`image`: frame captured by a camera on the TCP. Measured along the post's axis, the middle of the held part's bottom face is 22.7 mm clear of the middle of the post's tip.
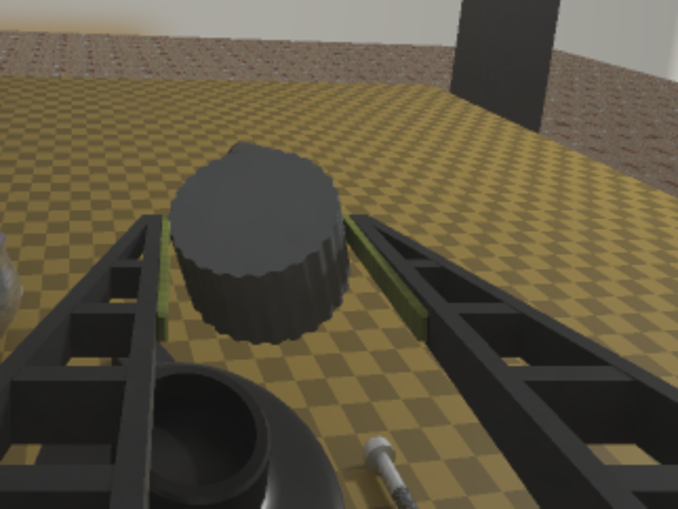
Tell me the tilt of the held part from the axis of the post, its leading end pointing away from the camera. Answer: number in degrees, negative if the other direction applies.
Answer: +18
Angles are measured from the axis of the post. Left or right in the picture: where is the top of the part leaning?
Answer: Left
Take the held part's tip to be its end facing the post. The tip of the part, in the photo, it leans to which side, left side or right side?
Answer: right
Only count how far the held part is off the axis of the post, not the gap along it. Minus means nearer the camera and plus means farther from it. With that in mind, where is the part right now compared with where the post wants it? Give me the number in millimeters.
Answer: +19 mm
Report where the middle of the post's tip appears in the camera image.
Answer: (191, 423)
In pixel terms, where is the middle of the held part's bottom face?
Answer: (266, 268)
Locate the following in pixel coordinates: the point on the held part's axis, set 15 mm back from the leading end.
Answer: (254, 216)
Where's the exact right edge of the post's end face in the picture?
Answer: (267, 438)
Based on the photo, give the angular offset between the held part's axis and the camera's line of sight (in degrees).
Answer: 42 degrees
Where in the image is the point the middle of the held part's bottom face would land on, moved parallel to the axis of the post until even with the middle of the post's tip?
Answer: (257, 361)
